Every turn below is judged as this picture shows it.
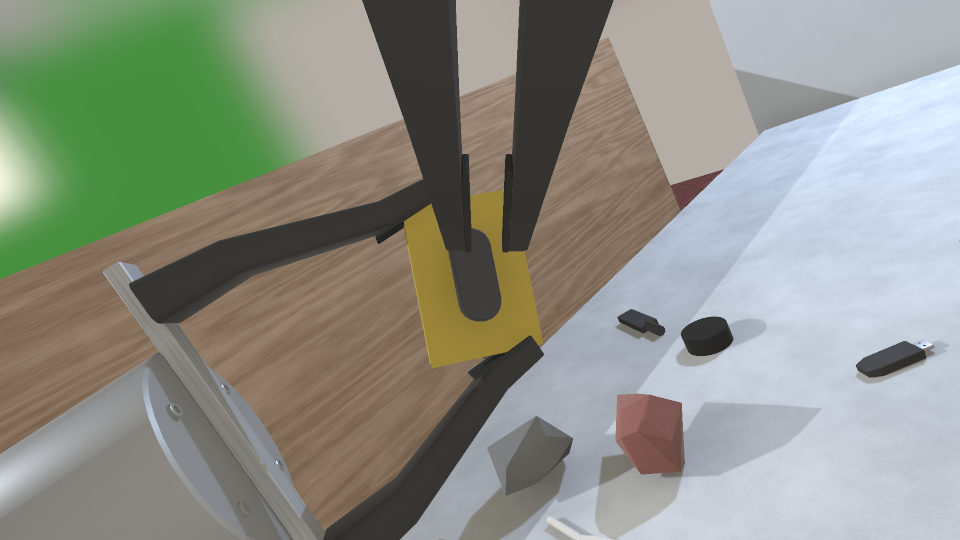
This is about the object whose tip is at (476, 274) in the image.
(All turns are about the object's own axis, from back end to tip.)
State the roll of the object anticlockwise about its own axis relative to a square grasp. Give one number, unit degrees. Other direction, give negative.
-24
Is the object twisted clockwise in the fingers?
yes
